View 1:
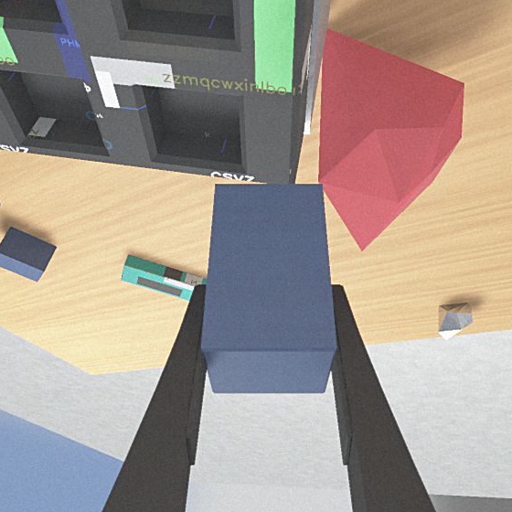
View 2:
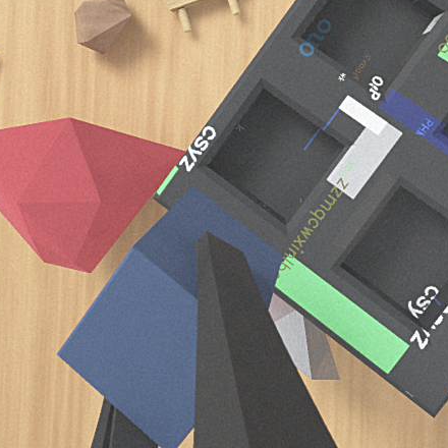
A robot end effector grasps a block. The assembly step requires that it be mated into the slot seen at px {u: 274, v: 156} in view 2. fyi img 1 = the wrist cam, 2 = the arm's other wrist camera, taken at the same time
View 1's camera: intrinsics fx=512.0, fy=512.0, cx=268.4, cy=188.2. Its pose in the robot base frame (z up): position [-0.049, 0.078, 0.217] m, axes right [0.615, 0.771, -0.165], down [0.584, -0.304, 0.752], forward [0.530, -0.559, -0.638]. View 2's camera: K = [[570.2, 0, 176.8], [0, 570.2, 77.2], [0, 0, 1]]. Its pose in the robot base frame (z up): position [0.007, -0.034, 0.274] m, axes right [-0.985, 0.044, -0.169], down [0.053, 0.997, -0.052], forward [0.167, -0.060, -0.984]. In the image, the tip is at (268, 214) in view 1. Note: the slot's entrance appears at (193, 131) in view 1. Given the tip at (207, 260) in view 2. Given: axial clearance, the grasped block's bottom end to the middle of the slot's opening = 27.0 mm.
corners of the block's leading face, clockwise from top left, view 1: (217, 183), (320, 183), (313, 240), (224, 240)
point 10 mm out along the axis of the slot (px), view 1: (183, 155)
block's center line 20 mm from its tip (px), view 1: (268, 283)
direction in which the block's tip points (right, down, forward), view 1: [0.00, -0.78, 0.63]
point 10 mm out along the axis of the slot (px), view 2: (274, 159)
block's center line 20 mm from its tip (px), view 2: (184, 297)
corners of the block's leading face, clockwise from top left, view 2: (194, 188), (280, 255), (219, 332), (139, 265)
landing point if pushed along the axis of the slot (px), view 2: (218, 235)
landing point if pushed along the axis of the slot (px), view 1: (284, 141)
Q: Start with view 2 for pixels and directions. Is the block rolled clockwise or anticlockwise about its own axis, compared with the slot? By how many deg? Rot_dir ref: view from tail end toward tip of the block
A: 0 degrees
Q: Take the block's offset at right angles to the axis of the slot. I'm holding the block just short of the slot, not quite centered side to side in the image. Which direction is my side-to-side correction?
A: Rightward.
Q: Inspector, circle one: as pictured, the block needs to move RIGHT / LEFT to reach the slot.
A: Right
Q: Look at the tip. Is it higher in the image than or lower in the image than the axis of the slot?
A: lower
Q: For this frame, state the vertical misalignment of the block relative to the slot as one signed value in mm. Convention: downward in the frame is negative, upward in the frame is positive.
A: -22 mm
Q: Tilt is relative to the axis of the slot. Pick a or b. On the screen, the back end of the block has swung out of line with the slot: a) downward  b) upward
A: a
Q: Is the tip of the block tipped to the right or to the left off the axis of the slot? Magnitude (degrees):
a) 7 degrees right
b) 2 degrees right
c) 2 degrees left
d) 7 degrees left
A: a
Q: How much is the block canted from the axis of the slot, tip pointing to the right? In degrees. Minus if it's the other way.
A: 7
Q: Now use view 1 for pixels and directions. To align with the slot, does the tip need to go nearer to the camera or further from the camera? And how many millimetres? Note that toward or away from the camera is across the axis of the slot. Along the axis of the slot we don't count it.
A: further, 7 mm
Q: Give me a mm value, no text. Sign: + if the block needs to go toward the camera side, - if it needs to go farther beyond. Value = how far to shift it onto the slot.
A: -7
